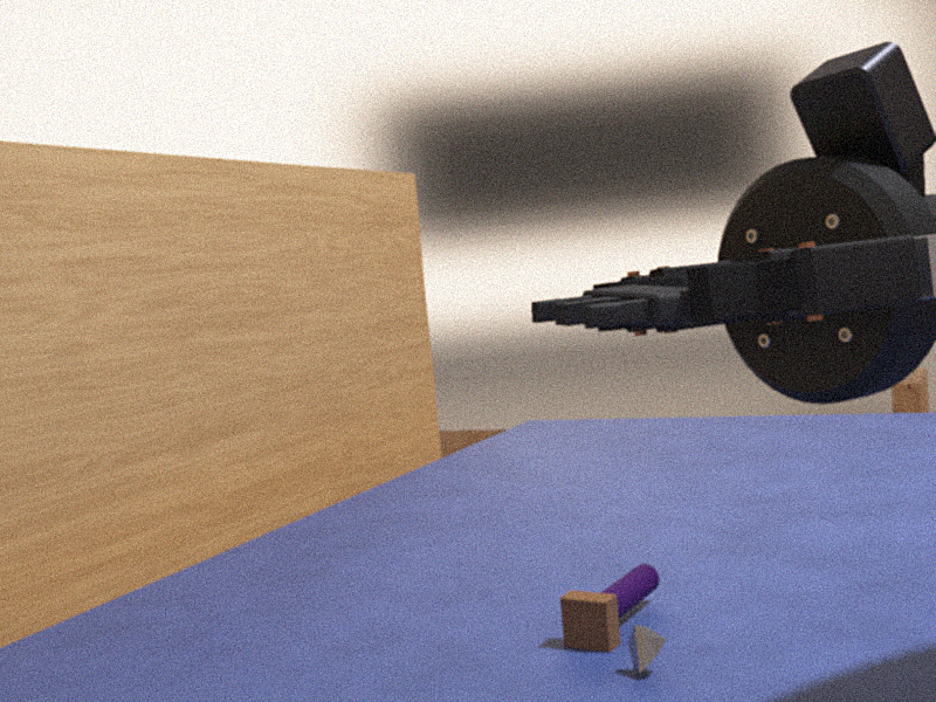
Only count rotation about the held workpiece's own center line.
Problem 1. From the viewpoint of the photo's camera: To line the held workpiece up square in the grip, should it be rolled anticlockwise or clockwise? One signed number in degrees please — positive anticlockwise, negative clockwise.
8
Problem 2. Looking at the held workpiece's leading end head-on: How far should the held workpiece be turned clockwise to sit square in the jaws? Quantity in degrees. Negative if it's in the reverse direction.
-8
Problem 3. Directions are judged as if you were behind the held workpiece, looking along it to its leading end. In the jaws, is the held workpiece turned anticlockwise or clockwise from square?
Anticlockwise
